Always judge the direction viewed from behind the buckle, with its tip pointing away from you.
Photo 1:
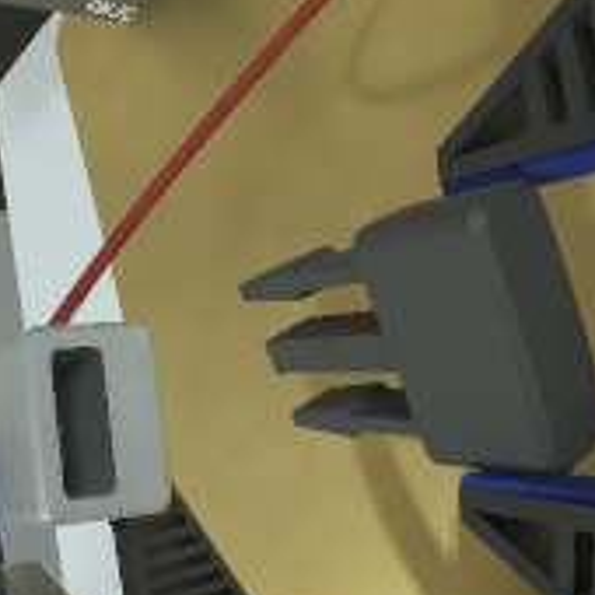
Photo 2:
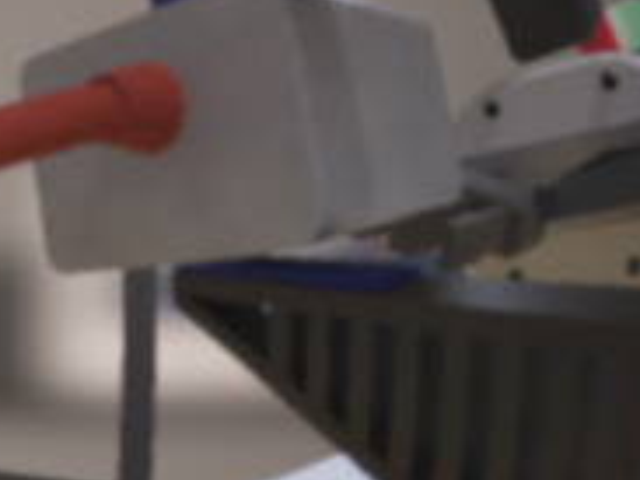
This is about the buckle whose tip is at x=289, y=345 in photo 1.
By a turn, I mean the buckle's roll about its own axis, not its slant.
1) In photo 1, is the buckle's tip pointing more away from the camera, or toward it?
away

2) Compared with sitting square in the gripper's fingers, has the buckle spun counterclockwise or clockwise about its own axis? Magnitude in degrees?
22 deg counterclockwise

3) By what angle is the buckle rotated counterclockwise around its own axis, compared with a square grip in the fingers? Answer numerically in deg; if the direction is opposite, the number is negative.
22
